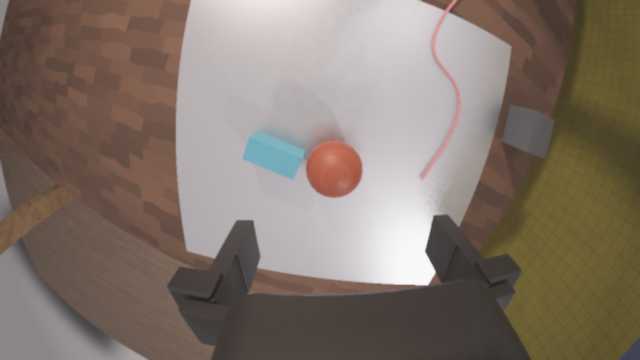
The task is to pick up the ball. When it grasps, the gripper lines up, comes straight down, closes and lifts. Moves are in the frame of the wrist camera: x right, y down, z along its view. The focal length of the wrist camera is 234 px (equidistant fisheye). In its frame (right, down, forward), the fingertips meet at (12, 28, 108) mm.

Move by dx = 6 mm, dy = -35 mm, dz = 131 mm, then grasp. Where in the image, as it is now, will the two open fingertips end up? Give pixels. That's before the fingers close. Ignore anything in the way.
(296, 173) and (378, 172)

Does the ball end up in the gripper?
Yes.
